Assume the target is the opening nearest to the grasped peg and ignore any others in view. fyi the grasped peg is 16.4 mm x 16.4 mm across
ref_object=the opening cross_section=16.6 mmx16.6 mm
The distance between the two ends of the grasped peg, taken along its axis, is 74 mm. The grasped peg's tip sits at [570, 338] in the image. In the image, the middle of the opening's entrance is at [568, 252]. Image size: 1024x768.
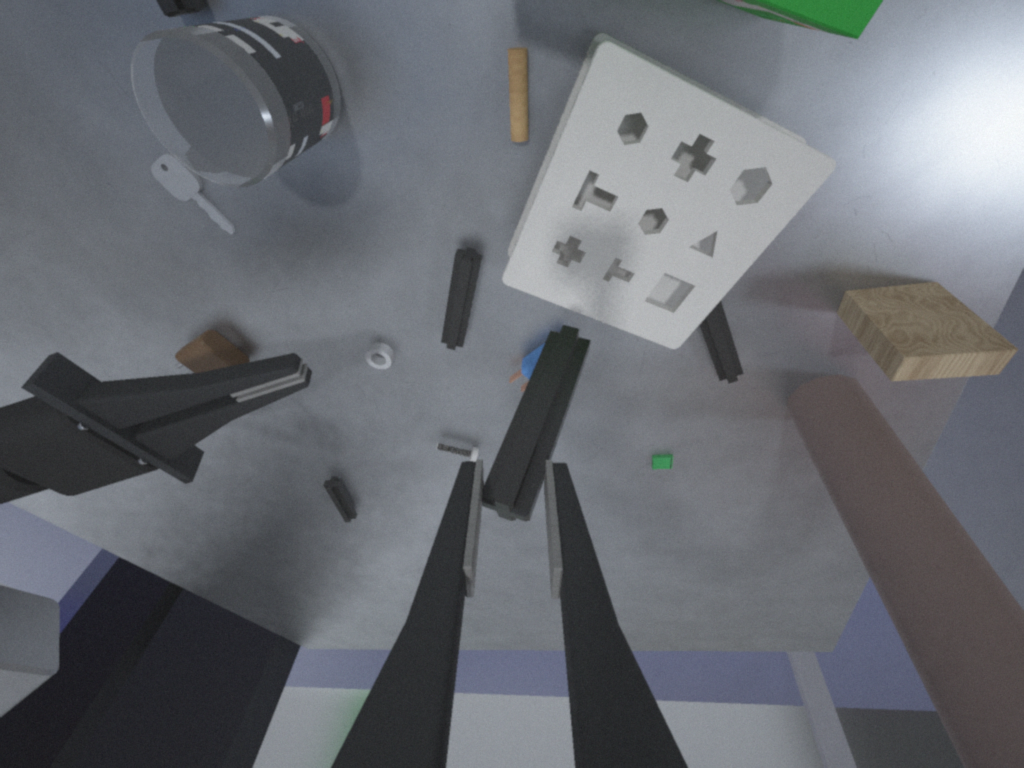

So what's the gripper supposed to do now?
Tilt the grasped peg's back end 16.6° right and 10.3° to the near side, pivoting on its tip. Roll it 21.2° clockwise, as seen from its back end. Move the grasped peg 0.7 mm to the far side. Then slide it straight in.
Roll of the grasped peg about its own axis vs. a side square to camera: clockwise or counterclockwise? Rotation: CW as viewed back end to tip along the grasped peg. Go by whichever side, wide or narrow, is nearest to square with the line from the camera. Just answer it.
counterclockwise
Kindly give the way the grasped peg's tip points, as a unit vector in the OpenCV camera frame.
[0.35, -0.78, 0.52]
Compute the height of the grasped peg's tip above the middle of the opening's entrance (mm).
75.2 mm
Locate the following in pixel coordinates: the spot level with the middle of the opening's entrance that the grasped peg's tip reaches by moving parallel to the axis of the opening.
[569, 250]
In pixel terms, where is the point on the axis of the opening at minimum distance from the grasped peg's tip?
[569, 340]
